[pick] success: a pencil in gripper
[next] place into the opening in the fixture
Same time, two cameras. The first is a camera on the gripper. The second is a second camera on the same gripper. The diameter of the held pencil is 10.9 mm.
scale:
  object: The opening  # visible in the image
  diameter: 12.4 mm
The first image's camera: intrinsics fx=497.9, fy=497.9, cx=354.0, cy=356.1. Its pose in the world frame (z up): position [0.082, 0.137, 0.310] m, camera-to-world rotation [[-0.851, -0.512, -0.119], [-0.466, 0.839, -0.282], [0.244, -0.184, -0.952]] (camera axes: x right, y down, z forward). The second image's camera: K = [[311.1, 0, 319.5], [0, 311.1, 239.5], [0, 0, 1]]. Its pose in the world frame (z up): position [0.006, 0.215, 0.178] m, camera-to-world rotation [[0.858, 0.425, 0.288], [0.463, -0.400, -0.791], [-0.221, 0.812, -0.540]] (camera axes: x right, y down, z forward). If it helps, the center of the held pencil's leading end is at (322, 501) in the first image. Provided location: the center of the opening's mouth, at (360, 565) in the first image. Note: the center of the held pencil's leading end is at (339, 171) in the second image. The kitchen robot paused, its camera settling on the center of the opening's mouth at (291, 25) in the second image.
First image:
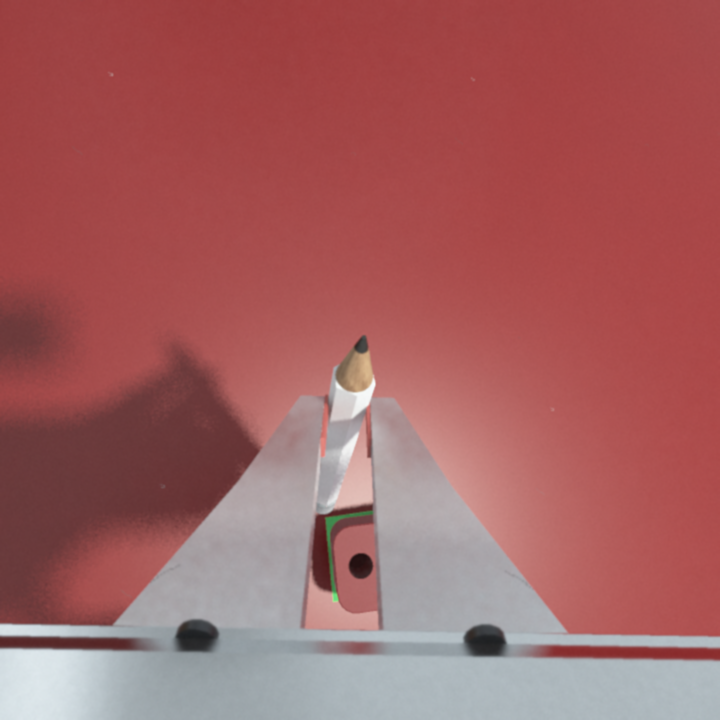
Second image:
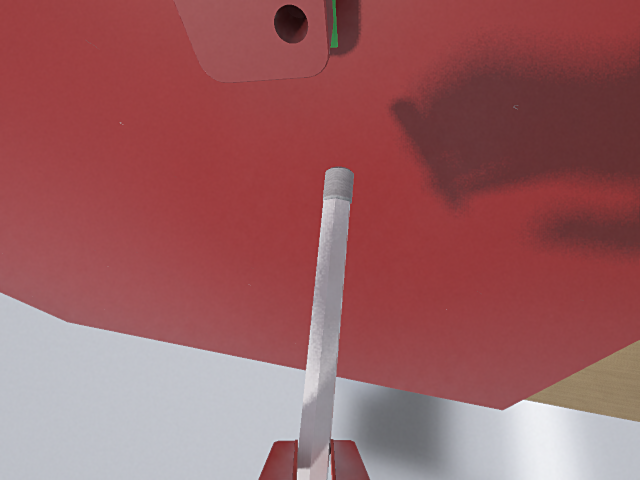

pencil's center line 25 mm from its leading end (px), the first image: (327, 484)
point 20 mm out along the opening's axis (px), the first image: (365, 576)
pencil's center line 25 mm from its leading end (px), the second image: (334, 235)
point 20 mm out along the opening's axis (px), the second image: (283, 51)
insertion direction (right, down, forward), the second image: [0.08, -0.82, 0.57]
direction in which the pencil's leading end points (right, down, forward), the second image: [0.10, -0.97, 0.22]
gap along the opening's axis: 0.0368 m
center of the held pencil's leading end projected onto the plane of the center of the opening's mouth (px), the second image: (343, 114)
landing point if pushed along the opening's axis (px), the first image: (319, 493)
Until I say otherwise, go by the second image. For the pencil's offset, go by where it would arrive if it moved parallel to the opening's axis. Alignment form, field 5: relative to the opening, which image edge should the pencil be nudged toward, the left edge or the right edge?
Left edge
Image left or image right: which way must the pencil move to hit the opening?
Image left
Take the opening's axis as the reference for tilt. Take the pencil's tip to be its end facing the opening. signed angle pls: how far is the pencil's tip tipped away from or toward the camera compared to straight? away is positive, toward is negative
-22°
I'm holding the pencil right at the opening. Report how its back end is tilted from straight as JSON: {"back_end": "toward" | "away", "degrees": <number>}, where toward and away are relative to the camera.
{"back_end": "away", "degrees": 22}
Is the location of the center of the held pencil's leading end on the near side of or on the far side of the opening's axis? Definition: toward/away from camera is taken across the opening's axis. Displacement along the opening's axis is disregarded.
far side
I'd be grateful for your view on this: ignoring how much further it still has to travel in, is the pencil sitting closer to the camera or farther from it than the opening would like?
farther
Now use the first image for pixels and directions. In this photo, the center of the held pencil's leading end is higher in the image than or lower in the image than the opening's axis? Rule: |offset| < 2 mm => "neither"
higher
